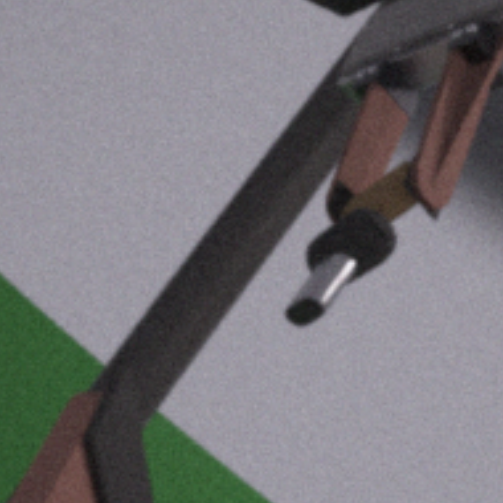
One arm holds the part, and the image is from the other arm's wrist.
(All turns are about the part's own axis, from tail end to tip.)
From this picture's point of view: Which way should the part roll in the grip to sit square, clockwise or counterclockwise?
clockwise
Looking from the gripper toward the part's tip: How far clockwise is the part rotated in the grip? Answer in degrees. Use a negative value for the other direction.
14
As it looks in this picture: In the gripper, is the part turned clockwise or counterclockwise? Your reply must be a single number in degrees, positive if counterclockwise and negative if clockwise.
14
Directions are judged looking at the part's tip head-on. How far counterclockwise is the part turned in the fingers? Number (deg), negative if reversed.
14
